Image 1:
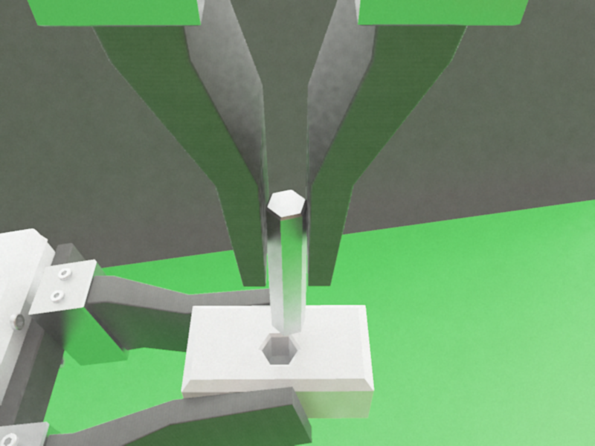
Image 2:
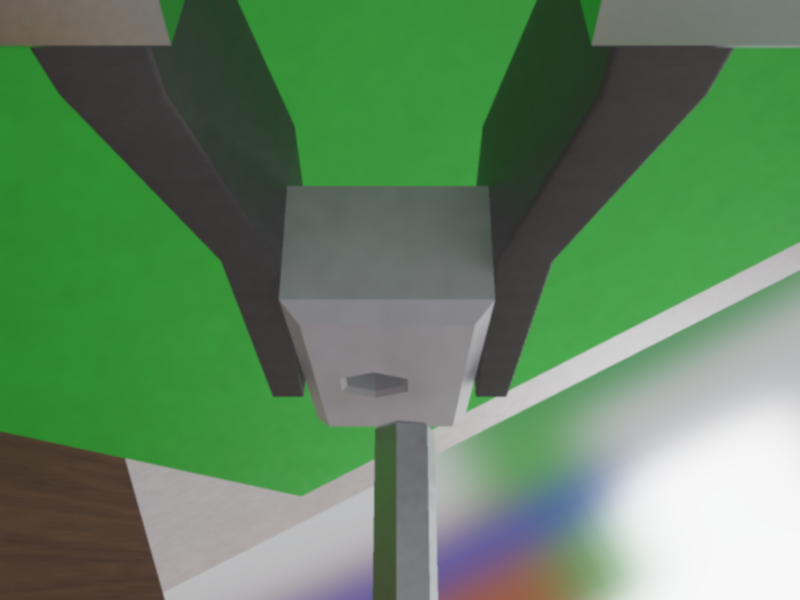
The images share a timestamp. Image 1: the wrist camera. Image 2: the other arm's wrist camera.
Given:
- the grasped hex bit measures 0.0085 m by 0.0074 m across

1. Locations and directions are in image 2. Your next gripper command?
Turn the grasped hex bit 16° clockwise, as seen from its back end. Move the grasped hex bit 4.3 mm left and 2.2 mm towards the camera. Then guide it straight in.
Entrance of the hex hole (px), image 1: [279, 349]
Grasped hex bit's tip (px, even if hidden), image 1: [288, 322]
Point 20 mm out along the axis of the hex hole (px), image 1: [277, 303]
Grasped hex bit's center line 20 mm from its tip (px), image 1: [287, 272]
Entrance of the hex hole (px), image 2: [374, 385]
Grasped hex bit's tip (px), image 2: [405, 427]
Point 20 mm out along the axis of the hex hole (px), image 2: [372, 534]
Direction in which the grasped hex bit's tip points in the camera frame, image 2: [0.00, -0.90, 0.43]
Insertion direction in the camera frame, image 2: [0.00, -0.90, 0.43]
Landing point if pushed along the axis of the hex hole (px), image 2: [404, 390]
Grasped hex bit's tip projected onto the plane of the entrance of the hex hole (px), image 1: [288, 334]
